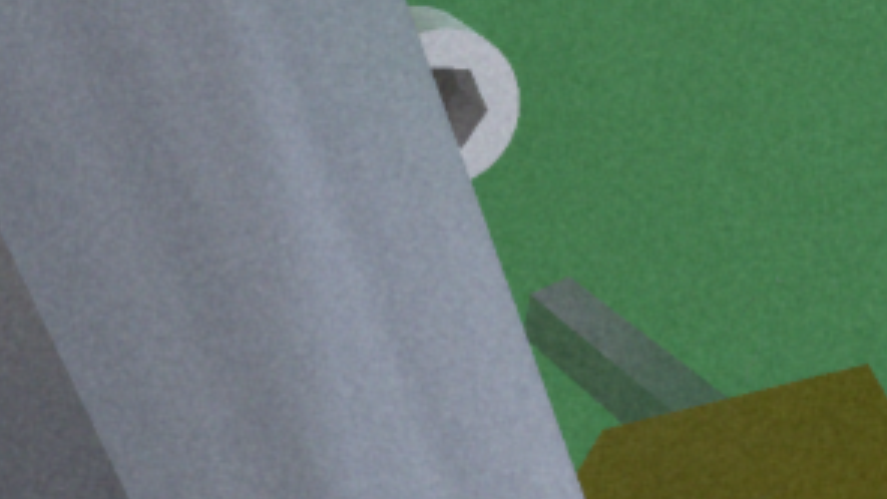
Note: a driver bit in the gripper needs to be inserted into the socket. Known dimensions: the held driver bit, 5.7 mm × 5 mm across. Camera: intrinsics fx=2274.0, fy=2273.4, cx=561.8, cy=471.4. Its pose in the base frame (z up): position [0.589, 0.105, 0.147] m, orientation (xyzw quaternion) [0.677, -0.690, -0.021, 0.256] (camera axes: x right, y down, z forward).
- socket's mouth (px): (443, 108)
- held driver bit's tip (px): (559, 316)
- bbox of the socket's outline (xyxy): [400, 67, 485, 148]
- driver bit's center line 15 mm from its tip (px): (641, 383)
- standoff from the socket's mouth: 11 mm
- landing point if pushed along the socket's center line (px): (507, 265)
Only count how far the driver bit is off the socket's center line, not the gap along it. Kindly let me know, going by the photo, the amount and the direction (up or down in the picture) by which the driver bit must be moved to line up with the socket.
Up, 12 mm
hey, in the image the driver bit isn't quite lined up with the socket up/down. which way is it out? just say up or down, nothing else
down
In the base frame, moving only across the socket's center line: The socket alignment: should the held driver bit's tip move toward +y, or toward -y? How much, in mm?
+y, 5 mm
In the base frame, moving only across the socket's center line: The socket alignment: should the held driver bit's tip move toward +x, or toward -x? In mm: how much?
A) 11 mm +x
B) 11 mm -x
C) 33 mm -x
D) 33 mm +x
A
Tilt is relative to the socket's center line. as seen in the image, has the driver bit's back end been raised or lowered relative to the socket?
it's been raised.
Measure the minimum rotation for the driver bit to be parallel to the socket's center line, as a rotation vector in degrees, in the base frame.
[0, -3, 0]
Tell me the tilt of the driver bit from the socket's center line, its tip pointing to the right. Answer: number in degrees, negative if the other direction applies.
0
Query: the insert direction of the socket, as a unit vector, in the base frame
[0.00, 0.00, -1.00]
